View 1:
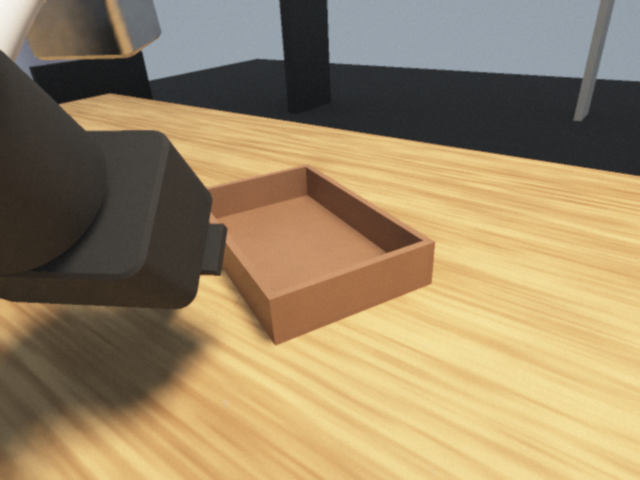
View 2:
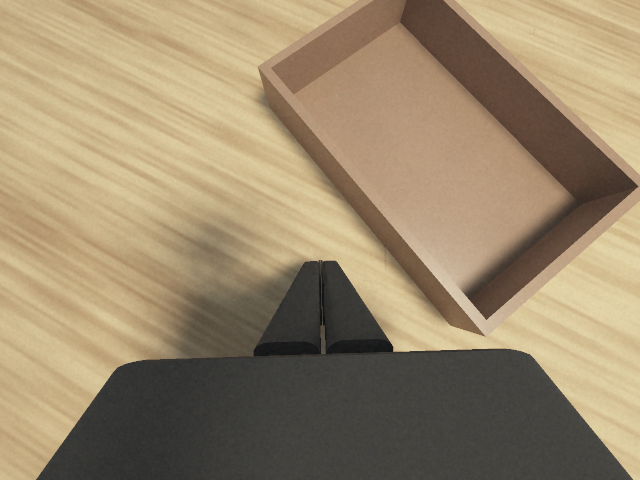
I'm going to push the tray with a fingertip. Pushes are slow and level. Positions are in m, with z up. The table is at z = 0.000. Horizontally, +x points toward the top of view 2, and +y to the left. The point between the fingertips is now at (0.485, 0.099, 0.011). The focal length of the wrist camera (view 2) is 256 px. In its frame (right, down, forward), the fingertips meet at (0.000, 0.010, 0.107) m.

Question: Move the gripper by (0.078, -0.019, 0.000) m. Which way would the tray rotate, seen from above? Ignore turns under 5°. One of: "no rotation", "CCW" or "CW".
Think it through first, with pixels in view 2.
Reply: The push goes from (320, 264) to (360, 98).
In view 2, it goes mostly up.
The center of mass is at (428, 147). Projected to the push's height, it's at (431, 143).
The push's line passes left of the center of mass.
Pushing up, left of the center of mass, turns it clockwise.
Answer: CW

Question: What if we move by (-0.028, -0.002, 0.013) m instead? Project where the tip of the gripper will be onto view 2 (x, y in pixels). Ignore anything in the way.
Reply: (327, 341)
